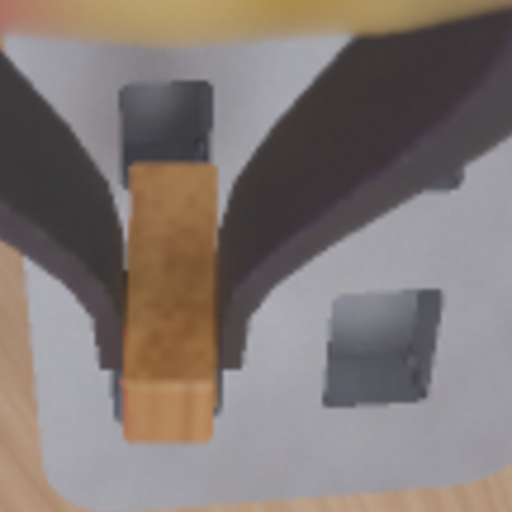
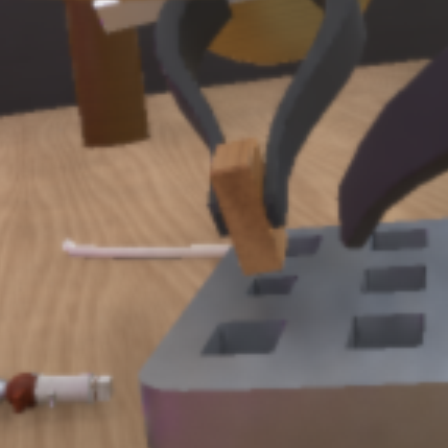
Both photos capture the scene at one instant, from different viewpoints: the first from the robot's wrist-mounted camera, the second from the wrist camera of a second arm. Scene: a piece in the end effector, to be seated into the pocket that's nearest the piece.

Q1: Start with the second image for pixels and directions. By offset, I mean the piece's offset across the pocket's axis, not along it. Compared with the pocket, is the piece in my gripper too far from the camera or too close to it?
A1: It's too close to the camera.
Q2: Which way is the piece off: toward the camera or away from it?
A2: Toward the camera, 3.2 mm.
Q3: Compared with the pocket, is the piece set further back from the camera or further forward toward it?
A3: Further forward
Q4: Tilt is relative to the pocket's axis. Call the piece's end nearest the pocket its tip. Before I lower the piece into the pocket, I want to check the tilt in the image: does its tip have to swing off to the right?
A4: No
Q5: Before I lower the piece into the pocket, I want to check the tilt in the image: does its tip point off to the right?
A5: Yes
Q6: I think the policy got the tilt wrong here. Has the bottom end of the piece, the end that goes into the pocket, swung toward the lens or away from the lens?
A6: away
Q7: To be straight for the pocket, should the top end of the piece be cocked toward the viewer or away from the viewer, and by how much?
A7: Away from the viewer, 17.7°
